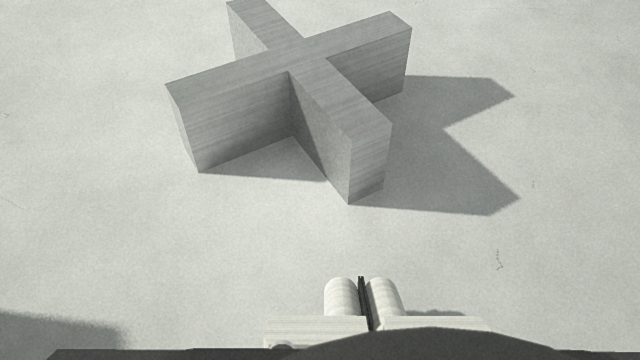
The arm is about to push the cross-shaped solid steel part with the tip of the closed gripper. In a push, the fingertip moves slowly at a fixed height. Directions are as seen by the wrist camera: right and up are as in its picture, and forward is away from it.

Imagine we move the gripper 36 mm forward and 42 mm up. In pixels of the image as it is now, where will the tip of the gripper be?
[352, 152]

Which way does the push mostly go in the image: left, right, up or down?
up

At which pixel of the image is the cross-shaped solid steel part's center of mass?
[298, 88]

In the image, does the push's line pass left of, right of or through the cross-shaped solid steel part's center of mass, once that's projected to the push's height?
Right of it

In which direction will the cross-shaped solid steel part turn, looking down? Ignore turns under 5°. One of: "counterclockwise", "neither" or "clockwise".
counterclockwise

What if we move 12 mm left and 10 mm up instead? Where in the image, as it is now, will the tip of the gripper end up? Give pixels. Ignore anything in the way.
[317, 258]
